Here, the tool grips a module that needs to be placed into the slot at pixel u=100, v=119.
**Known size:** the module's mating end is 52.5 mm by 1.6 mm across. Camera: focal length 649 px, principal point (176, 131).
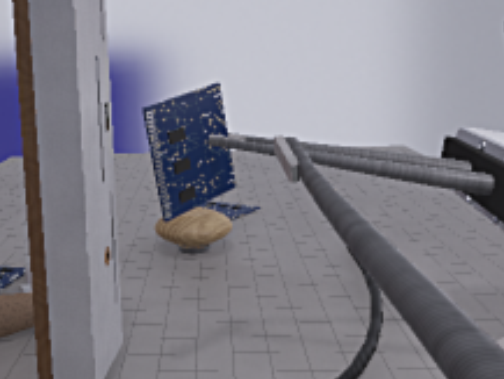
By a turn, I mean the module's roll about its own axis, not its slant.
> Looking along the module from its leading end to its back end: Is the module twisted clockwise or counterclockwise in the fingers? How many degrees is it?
10° clockwise
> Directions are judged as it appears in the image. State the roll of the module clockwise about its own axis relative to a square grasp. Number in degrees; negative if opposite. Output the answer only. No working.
10
